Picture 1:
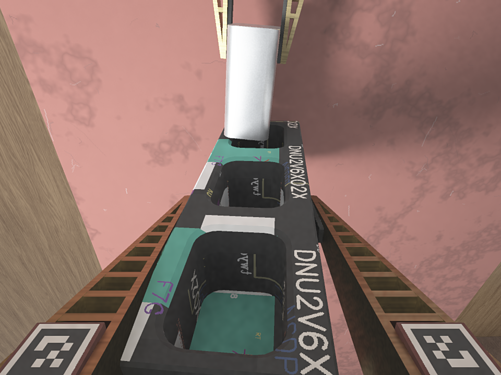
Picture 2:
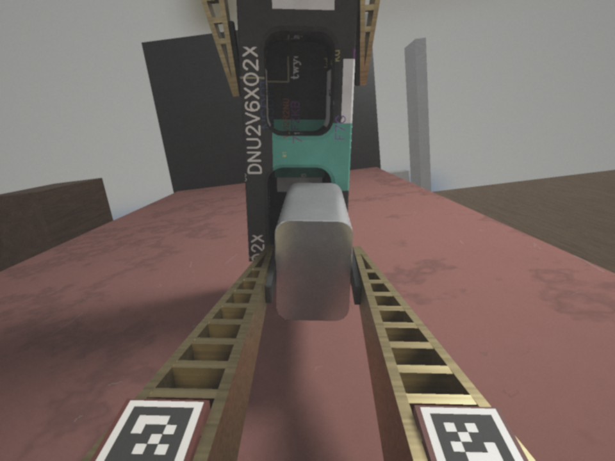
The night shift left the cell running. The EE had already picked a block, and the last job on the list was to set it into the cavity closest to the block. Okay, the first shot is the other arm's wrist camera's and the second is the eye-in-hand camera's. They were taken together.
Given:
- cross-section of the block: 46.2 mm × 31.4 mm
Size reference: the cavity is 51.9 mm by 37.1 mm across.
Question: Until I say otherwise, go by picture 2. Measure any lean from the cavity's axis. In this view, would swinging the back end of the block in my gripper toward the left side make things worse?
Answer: Yes
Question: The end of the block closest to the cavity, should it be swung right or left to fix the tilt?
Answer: It should be swung left.
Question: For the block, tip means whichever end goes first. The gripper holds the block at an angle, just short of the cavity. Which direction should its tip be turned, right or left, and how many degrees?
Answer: Left, 4.8 degrees
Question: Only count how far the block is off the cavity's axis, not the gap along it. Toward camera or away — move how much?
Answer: 7 mm toward the camera.
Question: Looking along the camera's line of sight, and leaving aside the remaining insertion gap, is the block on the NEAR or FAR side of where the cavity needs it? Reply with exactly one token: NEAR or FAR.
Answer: FAR
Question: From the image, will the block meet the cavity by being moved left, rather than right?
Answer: Yes
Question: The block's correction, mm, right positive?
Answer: -7 mm
